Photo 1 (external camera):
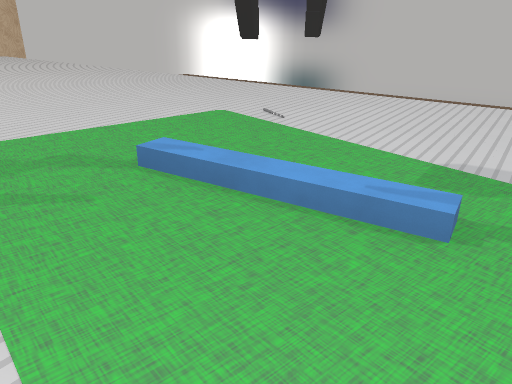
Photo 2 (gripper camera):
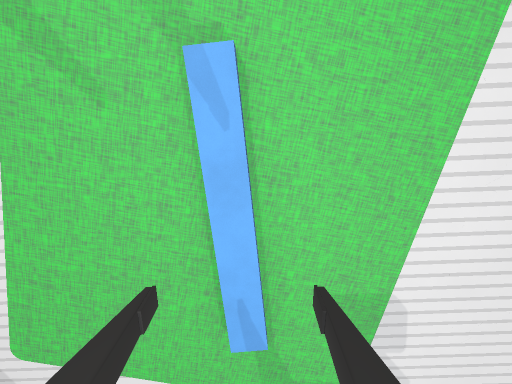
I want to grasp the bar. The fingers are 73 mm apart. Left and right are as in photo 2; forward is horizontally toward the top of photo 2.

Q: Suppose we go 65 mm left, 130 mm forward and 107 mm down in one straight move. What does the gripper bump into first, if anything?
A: The bar
